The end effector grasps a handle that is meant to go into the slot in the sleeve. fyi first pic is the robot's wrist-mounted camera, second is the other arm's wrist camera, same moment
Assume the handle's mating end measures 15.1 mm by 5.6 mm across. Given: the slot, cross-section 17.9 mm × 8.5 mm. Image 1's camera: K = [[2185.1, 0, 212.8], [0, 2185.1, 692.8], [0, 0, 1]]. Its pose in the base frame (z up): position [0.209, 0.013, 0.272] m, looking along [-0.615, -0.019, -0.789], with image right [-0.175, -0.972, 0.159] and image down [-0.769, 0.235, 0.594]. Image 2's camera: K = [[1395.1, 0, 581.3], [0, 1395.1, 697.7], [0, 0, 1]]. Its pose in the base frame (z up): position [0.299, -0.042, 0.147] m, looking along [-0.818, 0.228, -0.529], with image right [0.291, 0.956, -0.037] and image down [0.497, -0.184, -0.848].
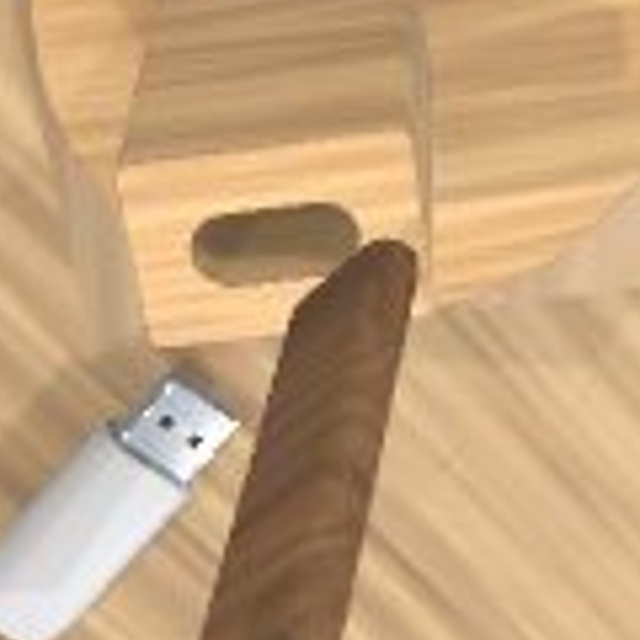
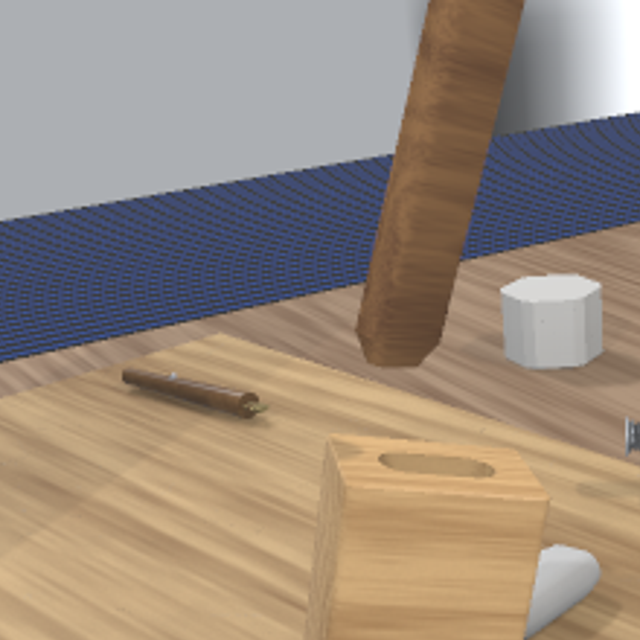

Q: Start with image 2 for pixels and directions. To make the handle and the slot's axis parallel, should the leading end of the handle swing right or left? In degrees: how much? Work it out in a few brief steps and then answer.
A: Leading end at (391, 364)
30 mm back along its center line: (444, 142)
If it were straight, that would be at (420, 138)
The difference has a component of 23.7 px right
At about 7.77 px/mm, that's 23.7 / 7.77 = 3.1 mm
Its back end leans asin(3.1 / 30) = 6° that way, so its leading end points left
=> 6 degrees right

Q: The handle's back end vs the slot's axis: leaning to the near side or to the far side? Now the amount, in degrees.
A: 3 degrees to the far side

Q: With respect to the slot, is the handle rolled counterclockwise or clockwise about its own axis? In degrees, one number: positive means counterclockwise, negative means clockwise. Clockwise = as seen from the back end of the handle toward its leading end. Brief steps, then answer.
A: Across its leading end, its midline runs from (383, 359) to (400, 368)
Matched to the slot, that would run from (389, 360) to (394, 367)
So it's rolled about 37° counterclockwise
=> 37

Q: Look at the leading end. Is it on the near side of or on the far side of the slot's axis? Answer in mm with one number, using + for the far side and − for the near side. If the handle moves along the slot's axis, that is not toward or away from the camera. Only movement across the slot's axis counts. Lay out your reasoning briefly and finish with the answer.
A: Image 2: leading end at (391, 364), slot at (437, 465)
Image 1: leading end at (359, 271), slot at (275, 245)
Let g be the gap along the axis, d the offset away from image 2's camera, and s the offset to the right in image 2
s ≈ -8.5 mm
In image 2 it looks 12.7 mm out along the axis: 0.94 g + 0.33 d + 0.01 s = 12.7
In image 1 it looks 1.6 mm out along the axis: 0.47 g + 0.88 d + 0.02 s = 1.6
Solving: g = 15.9 mm, d = -6.5 mm
=> -6.5

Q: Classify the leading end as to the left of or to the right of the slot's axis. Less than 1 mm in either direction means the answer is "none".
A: left

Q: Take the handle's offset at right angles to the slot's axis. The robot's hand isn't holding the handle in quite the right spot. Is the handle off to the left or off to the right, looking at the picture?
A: It's off to the left.
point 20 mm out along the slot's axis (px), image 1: (264, 343)
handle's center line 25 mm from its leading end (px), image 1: (322, 421)
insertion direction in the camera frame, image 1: [0.07, -0.63, 0.77]
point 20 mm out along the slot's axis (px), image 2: (457, 333)
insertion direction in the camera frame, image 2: [-0.19, 0.87, 0.46]
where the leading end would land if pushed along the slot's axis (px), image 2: (378, 470)
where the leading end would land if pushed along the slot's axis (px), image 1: (363, 196)

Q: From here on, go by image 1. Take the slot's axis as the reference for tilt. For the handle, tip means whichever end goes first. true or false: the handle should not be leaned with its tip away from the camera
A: false

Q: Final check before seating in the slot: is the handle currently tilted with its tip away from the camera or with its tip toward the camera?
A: It is tilted with its tip 3° toward the camera.
